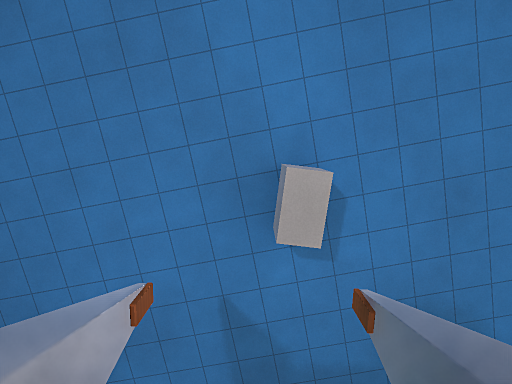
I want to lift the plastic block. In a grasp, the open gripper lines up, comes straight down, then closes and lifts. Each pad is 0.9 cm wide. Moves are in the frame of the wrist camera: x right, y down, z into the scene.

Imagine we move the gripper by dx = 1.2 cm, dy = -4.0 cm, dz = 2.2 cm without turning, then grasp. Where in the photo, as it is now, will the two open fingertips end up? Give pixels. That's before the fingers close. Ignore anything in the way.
(195, 195) and (361, 200)

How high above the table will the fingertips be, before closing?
1.9 cm

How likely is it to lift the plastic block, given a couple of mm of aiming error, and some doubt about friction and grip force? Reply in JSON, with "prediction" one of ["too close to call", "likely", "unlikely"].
{"prediction": "likely"}
